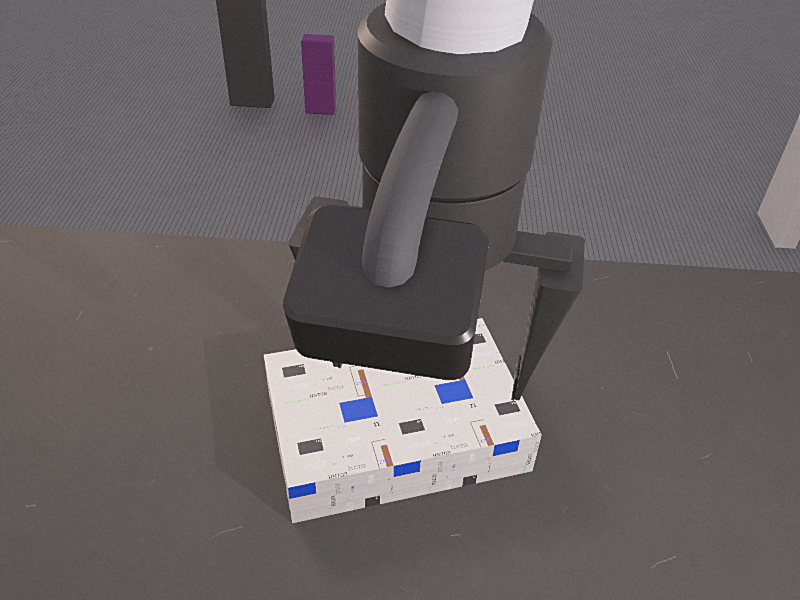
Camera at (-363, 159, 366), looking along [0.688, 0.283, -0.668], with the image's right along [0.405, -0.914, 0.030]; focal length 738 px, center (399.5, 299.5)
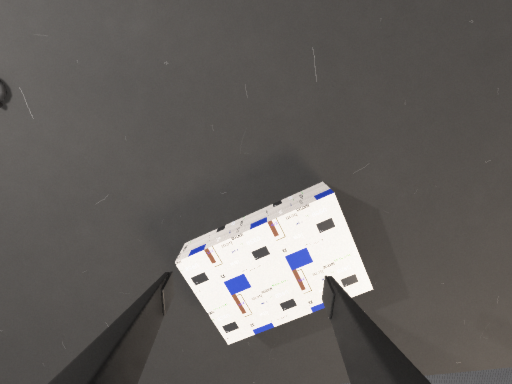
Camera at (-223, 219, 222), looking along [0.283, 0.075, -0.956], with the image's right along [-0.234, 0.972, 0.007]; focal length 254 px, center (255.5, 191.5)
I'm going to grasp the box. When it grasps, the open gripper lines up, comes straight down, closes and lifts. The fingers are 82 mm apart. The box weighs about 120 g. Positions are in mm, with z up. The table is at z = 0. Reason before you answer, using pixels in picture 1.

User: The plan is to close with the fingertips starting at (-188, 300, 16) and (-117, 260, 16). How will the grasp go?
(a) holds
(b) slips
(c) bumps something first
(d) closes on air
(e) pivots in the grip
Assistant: Open fingertips: (270, 513) and (394, 441)
Their height above the table: 16 mm
Way in: a finger hits the box at (387, 413).
Answer: c
